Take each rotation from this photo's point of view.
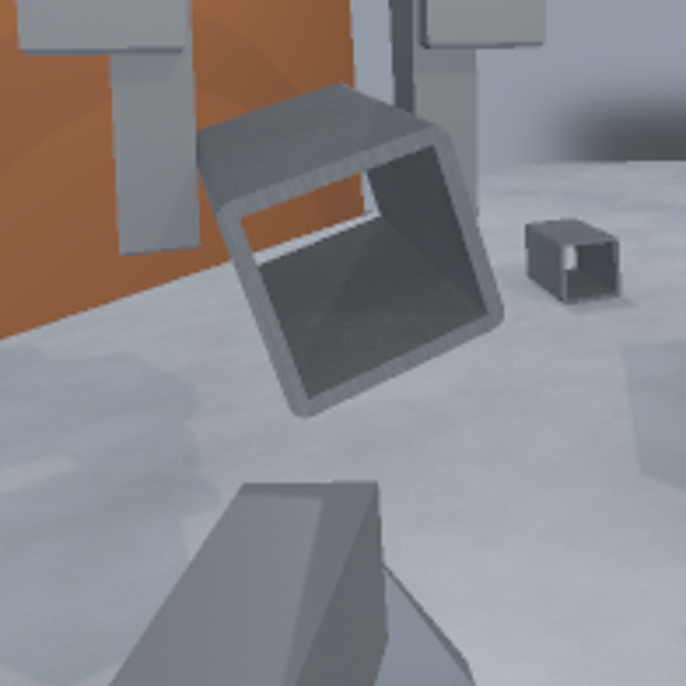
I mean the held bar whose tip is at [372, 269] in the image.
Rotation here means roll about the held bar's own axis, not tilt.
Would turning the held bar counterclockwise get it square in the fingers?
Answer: no
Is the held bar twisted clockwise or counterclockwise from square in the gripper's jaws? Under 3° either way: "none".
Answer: counterclockwise
